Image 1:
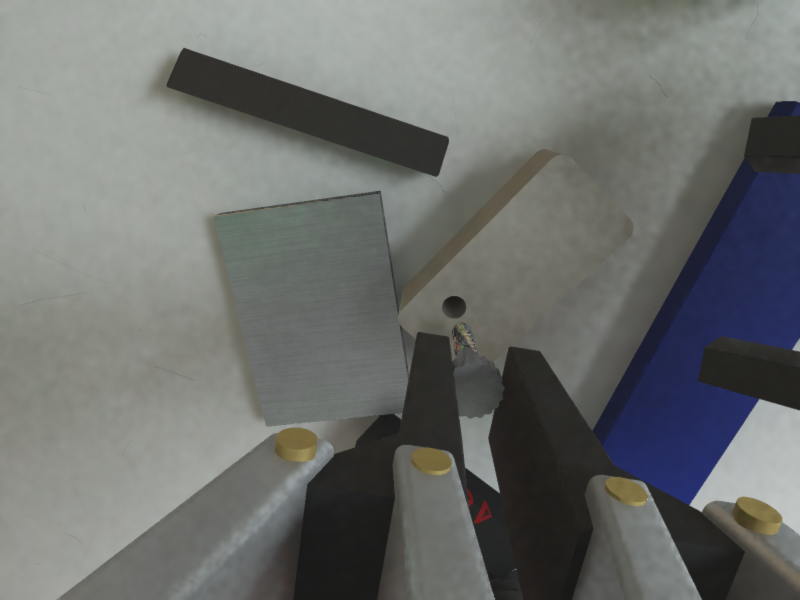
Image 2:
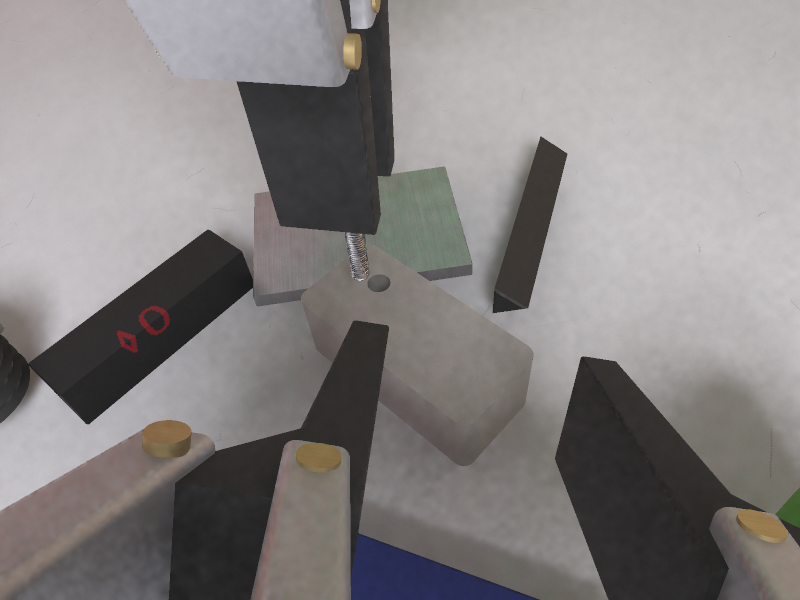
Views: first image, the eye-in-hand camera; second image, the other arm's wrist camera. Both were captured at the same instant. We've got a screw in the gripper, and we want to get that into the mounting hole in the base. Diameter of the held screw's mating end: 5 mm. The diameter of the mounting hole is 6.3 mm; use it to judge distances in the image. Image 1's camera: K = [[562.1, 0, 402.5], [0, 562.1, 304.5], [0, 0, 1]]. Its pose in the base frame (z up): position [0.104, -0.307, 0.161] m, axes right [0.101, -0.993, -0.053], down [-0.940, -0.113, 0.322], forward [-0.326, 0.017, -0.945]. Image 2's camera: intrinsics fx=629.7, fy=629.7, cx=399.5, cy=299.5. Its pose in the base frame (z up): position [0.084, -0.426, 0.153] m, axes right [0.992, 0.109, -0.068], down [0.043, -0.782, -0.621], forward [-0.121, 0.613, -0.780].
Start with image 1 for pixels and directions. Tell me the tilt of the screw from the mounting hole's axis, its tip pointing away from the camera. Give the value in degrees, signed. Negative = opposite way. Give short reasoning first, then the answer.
Tip at [461, 331]
30 mm back along its center line: [471, 381]
If it were straight, that would be at [468, 385]
The difference has a component of 3.9 px closer to the camera
At about 4.47 px/mm, that's 3.9 / 4.47 = 0.9 mm
Its rear end leans asin(0.9 / 30) = 2° that way, so its tip points farther from the camera
Answer: +2

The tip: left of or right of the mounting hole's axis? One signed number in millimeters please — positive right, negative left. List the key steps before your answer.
Tip at [461, 331], mounting hole at [454, 307]
Gap along the axis ≈ 6.2 mm
Pushed straight in, it lands at [460, 322]
Its miss has a component of 4.7 px right
Scale that way ≈ 3.84 px/mm
Offset = 4.7 / 3.84 = 1.2 mm
Answer: +1.2

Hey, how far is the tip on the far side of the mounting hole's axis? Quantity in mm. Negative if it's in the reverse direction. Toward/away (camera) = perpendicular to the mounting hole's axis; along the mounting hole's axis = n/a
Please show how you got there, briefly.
Image 1: tip at [461, 331], mounting hole at [454, 307]
Image 2: tip at [360, 273], mounting hole at [378, 283]
Let g be the gap along the axis, d the offset away from image 1's camera, and s the offset to the right in image 1
s ≈ 1.2 mm
In image 1 it looks 6.2 mm out along the axis: 0.33 g + 0.94 d - 0.01 s = 6.2
In image 2 it looks 3.1 mm out along the axis: 0.65 g - 0.76 s = 3.1
Solving: g = 6.2 mm, d = 4.4 mm
Answer: +4.4

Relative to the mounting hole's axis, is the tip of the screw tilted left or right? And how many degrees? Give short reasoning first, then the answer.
Tip at [461, 331]
30 mm back along its center line: [471, 381]
If it were straight, that would be at [468, 385]
The difference has a component of 3.5 px right
At about 4.99 px/mm, that's 3.5 / 4.99 = 0.7 mm
Its rear end leans asin(0.7 / 30) = 1° that way, so its tip points left
Answer: 1° left
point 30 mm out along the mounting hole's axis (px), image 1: [458, 353]
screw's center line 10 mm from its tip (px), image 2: [356, 248]
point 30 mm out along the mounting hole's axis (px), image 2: [366, 201]
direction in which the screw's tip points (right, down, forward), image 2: [0.04, 0.61, 0.79]
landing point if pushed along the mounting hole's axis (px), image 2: [363, 288]
